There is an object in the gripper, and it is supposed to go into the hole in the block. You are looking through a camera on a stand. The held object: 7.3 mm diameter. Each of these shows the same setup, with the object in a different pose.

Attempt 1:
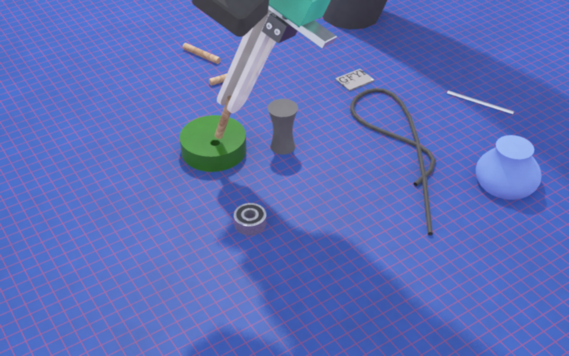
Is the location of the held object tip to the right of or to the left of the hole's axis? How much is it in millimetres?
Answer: right, 4 mm
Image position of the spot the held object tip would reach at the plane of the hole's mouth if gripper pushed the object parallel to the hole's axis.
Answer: (219,141)
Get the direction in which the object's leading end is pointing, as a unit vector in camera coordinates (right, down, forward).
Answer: [-0.29, 0.62, 0.73]

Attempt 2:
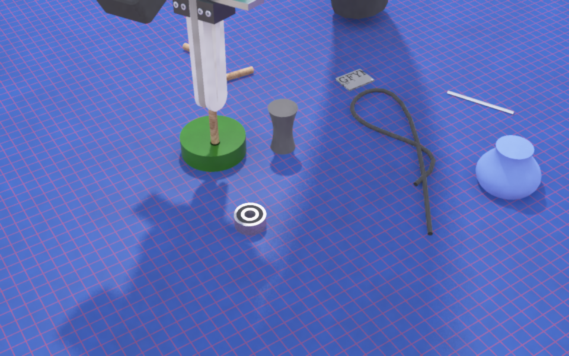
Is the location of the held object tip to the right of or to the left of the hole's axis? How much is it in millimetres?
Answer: 0 mm
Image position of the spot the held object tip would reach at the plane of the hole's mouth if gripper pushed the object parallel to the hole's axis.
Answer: (215,142)
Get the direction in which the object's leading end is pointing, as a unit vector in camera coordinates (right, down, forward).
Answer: [0.01, 0.75, 0.66]

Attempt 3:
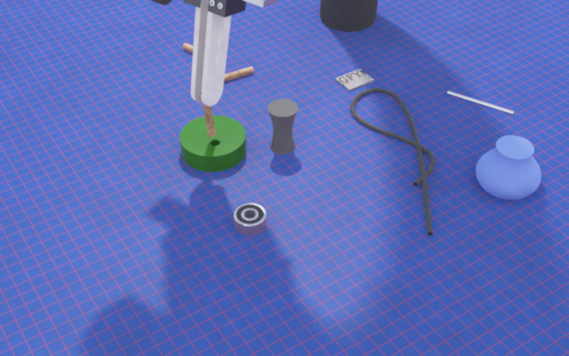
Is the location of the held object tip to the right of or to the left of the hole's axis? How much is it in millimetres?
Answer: left, 2 mm
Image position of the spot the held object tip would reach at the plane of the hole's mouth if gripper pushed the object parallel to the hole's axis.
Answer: (212,140)
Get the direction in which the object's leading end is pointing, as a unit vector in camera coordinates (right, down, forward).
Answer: [0.06, 0.69, 0.72]

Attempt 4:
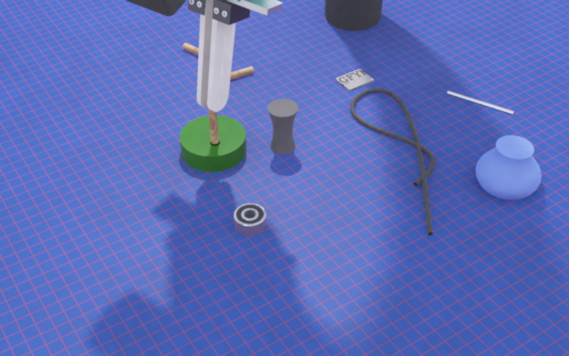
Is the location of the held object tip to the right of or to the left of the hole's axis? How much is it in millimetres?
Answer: 0 mm
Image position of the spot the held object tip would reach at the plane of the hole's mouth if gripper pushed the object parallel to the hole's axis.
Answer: (215,142)
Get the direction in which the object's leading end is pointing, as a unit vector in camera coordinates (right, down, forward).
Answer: [0.00, 0.74, 0.67]

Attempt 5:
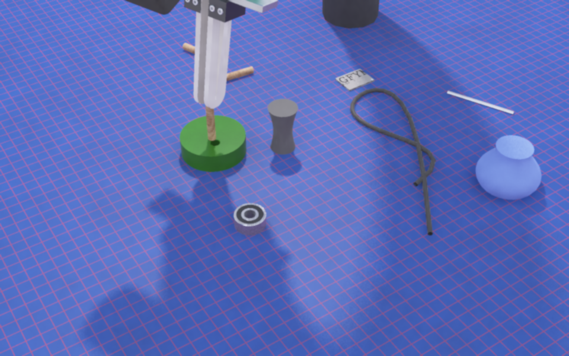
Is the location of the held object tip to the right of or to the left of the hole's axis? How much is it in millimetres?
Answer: left, 2 mm
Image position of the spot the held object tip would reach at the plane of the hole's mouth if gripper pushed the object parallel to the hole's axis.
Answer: (212,138)
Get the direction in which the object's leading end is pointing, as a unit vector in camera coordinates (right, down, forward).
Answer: [0.00, 0.74, 0.67]

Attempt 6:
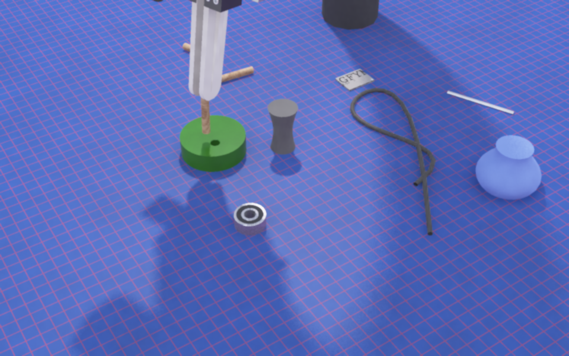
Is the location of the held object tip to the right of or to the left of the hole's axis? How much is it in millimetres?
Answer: left, 7 mm
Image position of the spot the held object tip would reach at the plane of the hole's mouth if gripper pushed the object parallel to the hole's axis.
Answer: (207,140)
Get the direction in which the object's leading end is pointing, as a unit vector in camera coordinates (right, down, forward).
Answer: [-0.03, 0.77, 0.64]

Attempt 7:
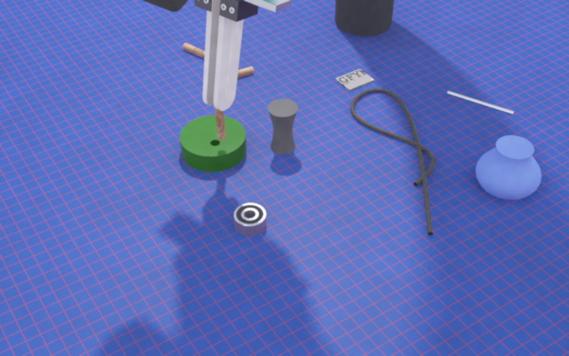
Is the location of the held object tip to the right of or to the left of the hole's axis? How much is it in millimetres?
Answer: right, 6 mm
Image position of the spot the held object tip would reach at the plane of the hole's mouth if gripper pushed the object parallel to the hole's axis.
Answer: (222,147)
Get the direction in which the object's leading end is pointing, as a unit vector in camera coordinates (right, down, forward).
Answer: [0.01, 0.65, 0.76]

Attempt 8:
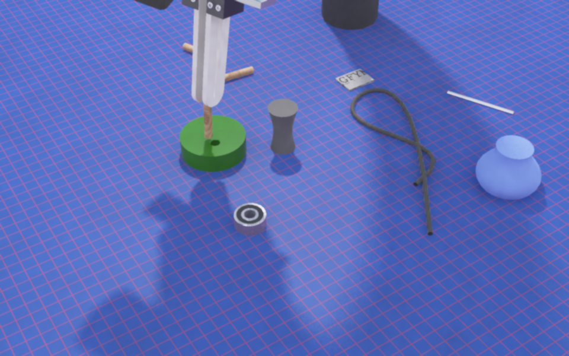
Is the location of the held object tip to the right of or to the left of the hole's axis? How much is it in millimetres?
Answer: left, 5 mm
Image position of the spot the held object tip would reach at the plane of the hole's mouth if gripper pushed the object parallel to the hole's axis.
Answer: (208,139)
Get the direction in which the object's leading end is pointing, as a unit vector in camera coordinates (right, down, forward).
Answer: [-0.04, 0.73, 0.68]
